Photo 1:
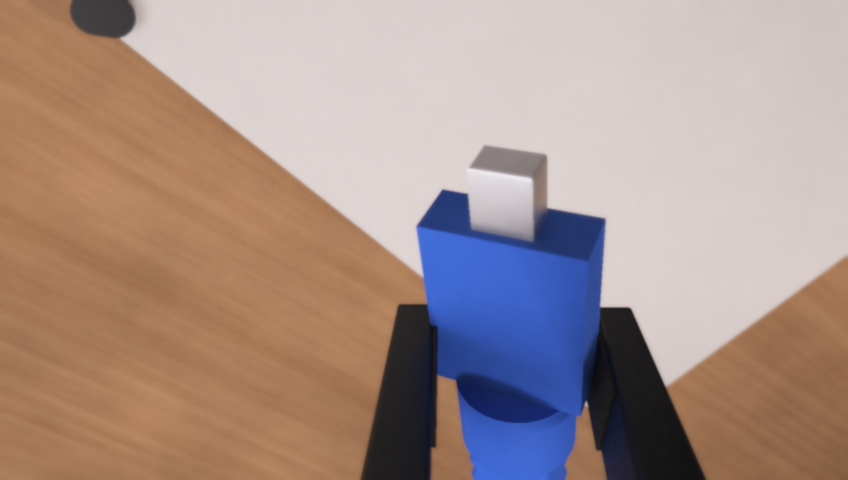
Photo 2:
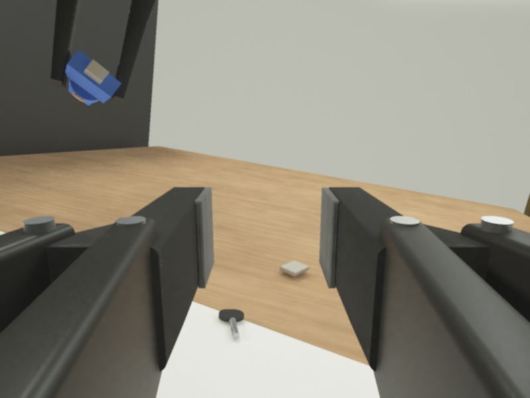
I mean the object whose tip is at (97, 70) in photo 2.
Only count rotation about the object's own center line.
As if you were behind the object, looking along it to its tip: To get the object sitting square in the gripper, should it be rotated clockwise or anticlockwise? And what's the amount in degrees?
clockwise, 24°
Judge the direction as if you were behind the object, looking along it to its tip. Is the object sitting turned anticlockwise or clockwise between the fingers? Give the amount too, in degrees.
anticlockwise, 24°
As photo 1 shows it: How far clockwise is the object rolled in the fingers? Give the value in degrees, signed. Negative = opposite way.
24
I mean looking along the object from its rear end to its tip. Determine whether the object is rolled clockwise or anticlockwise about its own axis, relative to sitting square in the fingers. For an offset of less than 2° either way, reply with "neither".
anticlockwise
